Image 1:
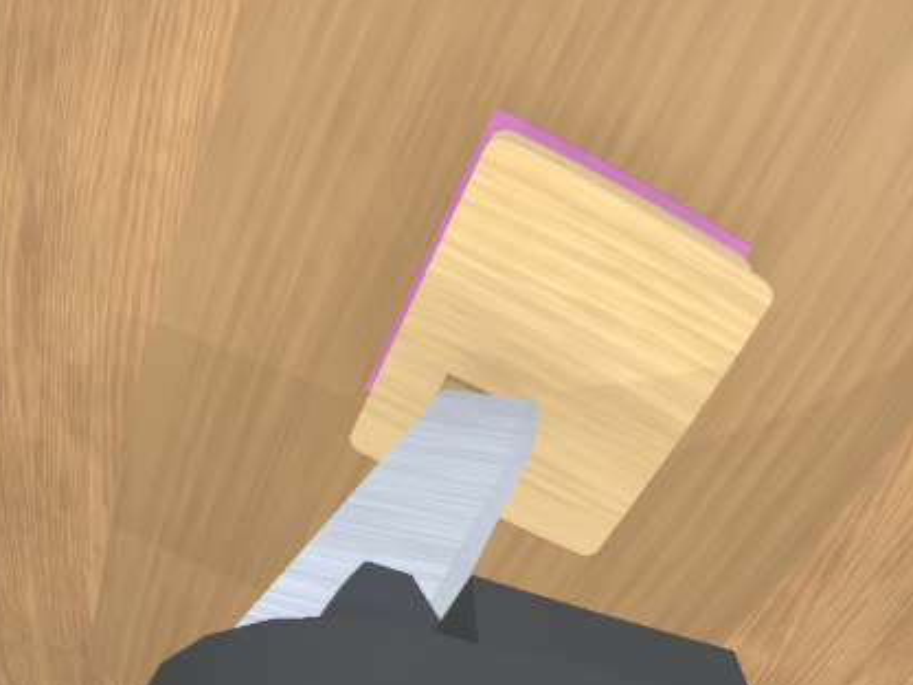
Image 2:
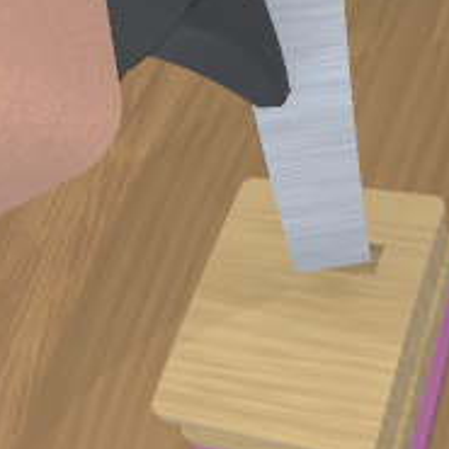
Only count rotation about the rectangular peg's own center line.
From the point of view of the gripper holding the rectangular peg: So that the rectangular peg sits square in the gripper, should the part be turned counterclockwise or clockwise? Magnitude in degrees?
clockwise, 24°
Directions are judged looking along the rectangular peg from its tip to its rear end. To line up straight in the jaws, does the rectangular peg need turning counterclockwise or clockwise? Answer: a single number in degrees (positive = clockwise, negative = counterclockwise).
-24
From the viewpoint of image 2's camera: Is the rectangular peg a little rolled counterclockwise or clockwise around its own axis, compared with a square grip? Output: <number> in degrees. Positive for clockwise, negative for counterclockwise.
-24
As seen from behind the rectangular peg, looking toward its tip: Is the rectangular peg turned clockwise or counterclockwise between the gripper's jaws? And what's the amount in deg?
counterclockwise, 24°
